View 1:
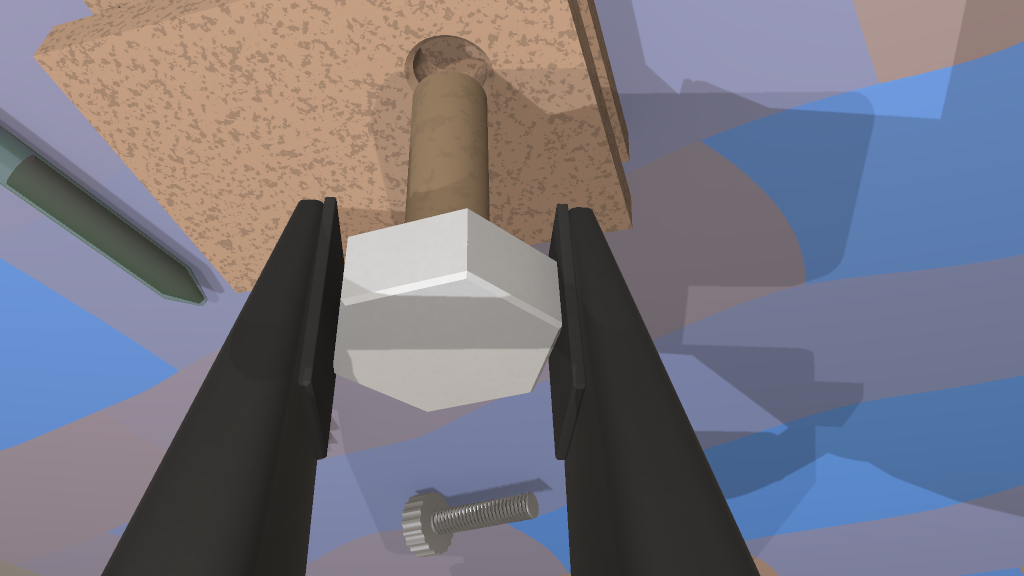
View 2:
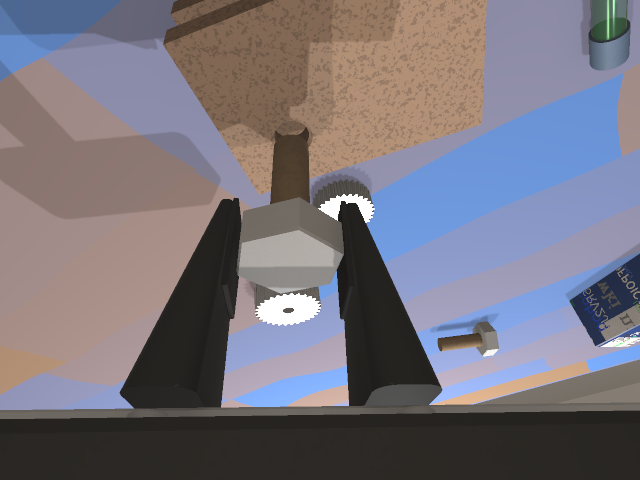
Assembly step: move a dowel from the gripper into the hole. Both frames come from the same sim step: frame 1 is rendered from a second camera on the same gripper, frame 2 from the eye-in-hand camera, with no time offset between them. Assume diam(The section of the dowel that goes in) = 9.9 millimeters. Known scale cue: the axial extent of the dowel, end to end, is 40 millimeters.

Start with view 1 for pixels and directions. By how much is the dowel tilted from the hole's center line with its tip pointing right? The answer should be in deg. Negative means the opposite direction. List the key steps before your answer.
Tip at (449,101)
30 mm back along its center line: (446,275)
If it were straight, that would be at (421,272)
The difference has a component of 25.2 px right
At about 9.04 px/mm, that's 25.2 / 9.04 = 2.8 mm
Its back end leans asin(2.8 / 30) = 5° that way, so its tip points left
Answer: -5
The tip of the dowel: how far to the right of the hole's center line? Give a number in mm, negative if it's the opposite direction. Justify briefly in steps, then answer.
Tip at (449,101), hole at (449,74)
Gap along the axis ≈ 5.4 mm
Pushed straight in, it lands at (454,76)
Its miss has a component of 5.1 px right
Scale that way ≈ 7.33 px/mm
Offset = 5.1 / 7.33 = 0.7 mm
Answer: 0.7
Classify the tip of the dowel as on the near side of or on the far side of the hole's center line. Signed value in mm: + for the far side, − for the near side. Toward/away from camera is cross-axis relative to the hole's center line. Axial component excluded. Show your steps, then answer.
View 1: tip at (449,101), hole at (449,74)
View 2: tip at (291,148), hole at (292,137)
Let g be the gap along the axis, d the offset away from view 1's camera, and s the offset to the right in view 1
s ≈ 0.7 mm
In view 1 it looks 3.5 mm out along the axis: 0.6 g + 0.8 d = 3.5
In view 2 it looks 2.9 mm out along the axis: 0.61 g - 0.77 d - 0.19 s = 2.9
Solving: g = 5.4 mm, d = 0.3 mm
Answer: 0.3
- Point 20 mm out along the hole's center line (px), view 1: (432,174)
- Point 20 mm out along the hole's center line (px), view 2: (298,185)
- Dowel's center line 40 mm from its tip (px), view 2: (288,263)
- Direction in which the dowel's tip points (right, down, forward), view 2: [-0.03, -0.78, 0.62]
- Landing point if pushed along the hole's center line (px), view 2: (289,136)
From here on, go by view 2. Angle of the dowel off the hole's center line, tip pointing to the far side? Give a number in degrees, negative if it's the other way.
1
